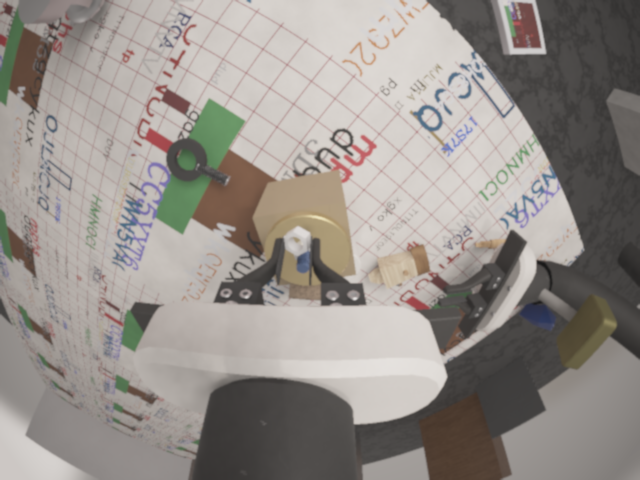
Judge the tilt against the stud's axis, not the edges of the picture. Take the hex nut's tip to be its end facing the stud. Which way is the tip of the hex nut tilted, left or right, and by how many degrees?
Right, 20 degrees

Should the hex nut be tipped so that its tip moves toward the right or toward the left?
Its tip should move toward the left.

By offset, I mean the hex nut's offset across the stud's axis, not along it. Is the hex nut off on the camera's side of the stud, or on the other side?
the camera's side

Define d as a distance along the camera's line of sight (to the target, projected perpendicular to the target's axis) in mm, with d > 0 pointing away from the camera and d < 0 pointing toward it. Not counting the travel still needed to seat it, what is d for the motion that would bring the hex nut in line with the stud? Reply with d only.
24.6

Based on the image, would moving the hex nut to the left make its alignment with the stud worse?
Yes
